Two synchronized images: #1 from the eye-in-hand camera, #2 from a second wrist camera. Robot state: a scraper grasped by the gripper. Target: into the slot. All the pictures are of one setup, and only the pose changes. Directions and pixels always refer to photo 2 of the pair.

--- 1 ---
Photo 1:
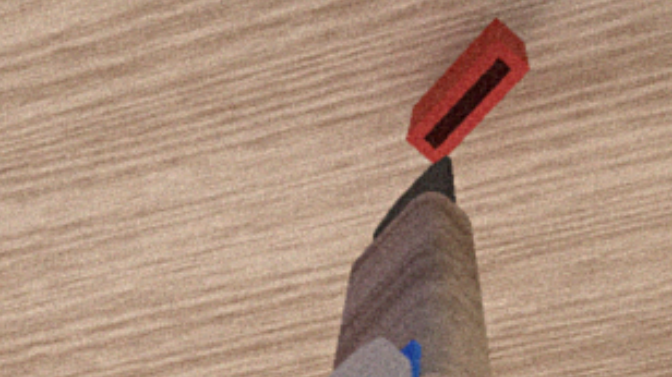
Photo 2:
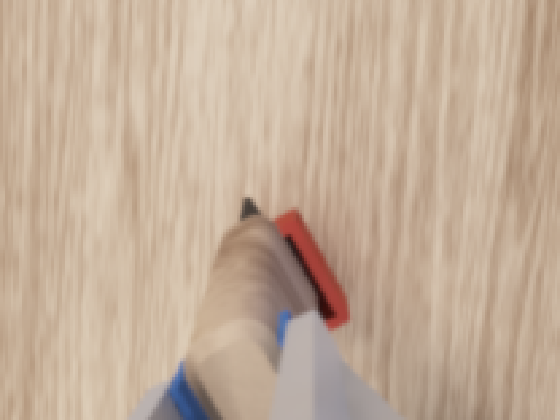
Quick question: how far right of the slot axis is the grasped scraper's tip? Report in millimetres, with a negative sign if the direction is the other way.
-9

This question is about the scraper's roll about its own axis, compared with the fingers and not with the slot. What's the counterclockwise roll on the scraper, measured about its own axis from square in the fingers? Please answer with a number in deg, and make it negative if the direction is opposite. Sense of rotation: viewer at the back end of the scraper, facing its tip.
3

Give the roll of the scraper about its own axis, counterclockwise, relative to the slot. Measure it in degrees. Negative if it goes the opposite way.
-1

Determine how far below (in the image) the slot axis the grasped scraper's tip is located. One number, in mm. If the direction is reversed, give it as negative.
-15
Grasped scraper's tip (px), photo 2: (270, 232)
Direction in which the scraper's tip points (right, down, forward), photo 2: [-0.01, -0.21, 0.98]
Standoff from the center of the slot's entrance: 21 mm

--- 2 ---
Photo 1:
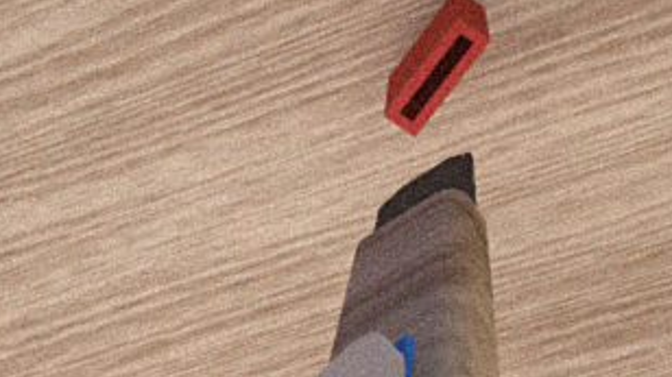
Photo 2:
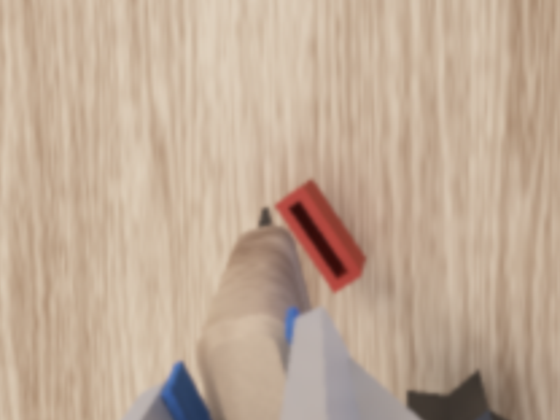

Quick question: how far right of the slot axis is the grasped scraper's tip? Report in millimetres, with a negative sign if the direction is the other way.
-6

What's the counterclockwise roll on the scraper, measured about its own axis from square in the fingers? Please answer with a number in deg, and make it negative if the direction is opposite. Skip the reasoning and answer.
-12

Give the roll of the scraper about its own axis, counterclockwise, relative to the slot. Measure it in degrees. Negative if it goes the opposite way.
-20

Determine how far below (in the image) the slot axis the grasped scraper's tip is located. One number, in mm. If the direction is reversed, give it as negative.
-4
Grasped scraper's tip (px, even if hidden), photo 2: (277, 247)
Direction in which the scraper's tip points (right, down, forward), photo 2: [0.00, -0.18, 0.98]
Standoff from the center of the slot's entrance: 47 mm

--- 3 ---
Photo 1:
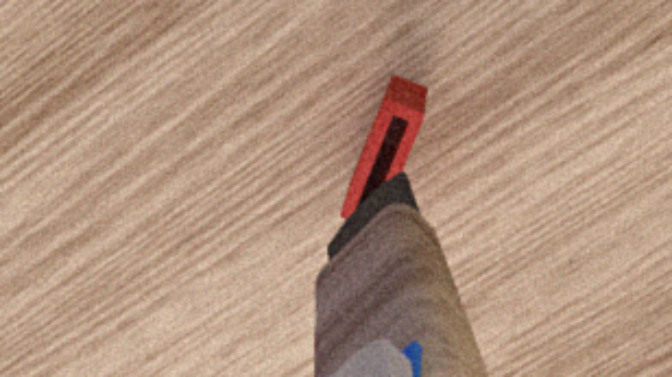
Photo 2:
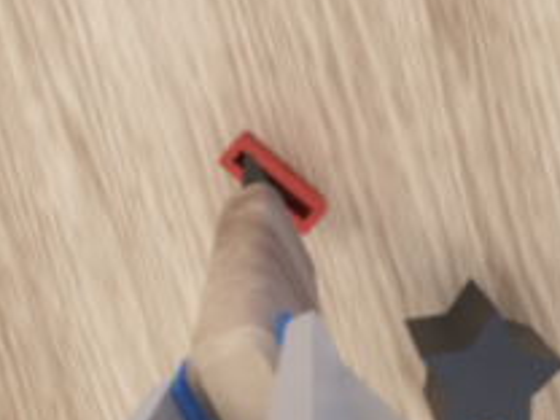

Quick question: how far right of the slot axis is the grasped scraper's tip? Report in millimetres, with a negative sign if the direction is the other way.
0

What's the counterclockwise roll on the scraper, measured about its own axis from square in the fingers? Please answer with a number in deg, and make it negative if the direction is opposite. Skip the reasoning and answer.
0

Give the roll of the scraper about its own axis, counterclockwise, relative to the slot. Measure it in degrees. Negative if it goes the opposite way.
-23

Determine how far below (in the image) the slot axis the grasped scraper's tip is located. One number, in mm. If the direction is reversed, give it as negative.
-2
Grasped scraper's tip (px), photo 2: (270, 189)
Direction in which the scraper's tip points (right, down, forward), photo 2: [-0.01, -0.29, 0.96]
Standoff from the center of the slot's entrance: 28 mm

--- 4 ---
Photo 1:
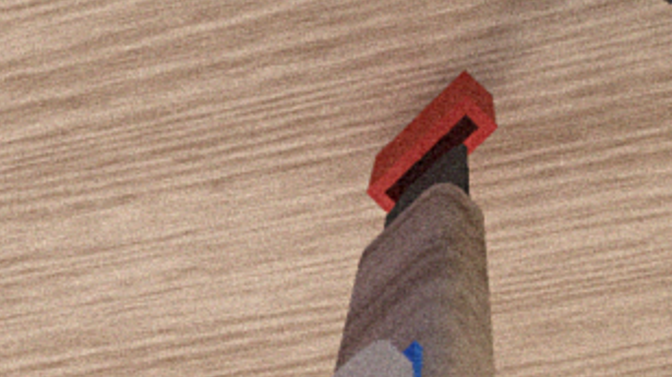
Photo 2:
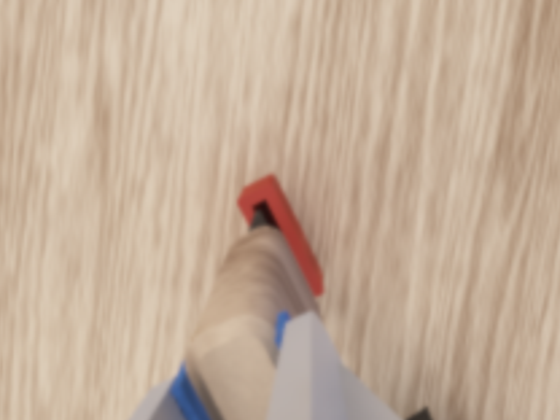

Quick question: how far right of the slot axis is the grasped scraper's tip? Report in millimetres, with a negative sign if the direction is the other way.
0

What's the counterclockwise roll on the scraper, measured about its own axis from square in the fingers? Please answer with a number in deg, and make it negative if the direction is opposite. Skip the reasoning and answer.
0

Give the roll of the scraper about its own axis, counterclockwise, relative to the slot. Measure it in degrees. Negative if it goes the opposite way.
0

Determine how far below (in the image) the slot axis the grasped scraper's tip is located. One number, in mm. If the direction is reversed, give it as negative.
-1
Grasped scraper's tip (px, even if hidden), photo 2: (278, 248)
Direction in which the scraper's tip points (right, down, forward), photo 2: [0.00, -0.18, 0.98]
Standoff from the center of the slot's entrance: 7 mm
